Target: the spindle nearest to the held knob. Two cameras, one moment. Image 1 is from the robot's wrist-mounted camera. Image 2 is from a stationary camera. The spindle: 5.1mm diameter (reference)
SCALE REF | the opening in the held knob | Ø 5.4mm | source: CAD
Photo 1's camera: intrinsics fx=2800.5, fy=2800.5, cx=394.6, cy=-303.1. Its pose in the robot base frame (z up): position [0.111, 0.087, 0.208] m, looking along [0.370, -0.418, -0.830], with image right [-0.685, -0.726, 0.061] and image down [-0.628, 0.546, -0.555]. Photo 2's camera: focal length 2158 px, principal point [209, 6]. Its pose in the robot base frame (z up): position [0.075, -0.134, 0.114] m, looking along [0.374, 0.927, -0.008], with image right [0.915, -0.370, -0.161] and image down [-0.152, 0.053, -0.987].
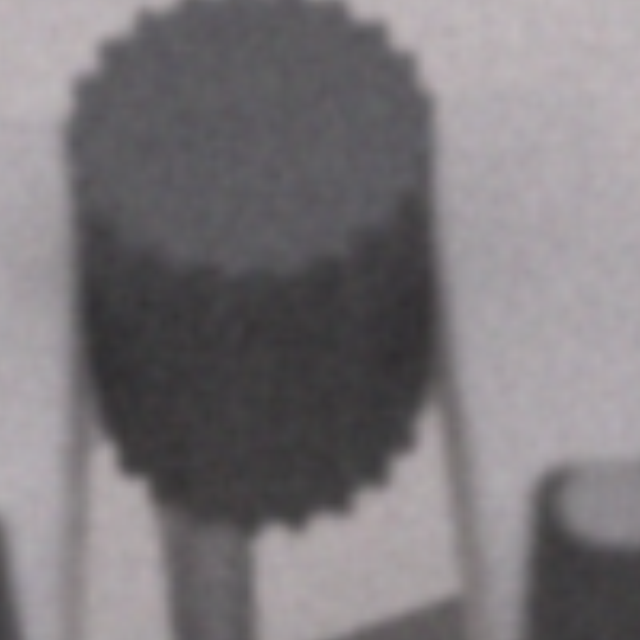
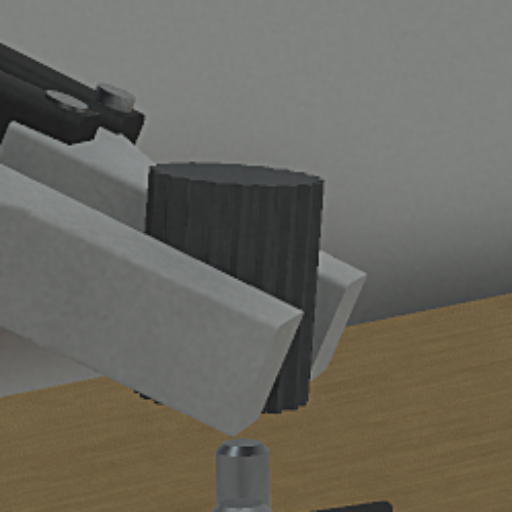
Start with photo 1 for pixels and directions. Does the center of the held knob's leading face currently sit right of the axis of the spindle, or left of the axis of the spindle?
right

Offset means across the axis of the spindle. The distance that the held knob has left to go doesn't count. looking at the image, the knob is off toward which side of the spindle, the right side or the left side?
the right side

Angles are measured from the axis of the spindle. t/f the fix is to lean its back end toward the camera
true

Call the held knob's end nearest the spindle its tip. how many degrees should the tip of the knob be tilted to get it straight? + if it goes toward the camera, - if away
-5°

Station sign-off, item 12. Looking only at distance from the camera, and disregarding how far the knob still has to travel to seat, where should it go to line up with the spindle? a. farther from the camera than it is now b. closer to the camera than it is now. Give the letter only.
a

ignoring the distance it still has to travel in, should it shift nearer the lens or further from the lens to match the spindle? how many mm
further from the lens, 1.1 mm

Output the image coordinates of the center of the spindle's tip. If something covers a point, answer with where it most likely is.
[195, 423]

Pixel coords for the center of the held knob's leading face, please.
[263, 387]

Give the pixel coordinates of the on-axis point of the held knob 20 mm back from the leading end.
[250, 130]

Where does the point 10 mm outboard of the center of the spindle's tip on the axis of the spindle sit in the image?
[186, 325]

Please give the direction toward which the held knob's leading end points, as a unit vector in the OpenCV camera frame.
[0.00, 0.73, 0.69]

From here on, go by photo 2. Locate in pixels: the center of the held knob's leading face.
[220, 394]

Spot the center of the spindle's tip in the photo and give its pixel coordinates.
[242, 442]

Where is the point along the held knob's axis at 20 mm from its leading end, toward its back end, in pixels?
[235, 181]

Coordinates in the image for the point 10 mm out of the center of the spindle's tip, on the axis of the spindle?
[240, 337]

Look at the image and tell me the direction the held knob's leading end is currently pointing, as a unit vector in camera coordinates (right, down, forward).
[-0.07, 1.00, 0.04]

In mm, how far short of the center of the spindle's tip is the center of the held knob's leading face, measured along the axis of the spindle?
5.2 mm

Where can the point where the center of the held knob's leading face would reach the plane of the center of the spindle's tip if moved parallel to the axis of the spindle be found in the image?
[221, 450]

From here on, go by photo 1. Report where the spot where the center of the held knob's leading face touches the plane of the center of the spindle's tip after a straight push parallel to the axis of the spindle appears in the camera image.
[265, 437]
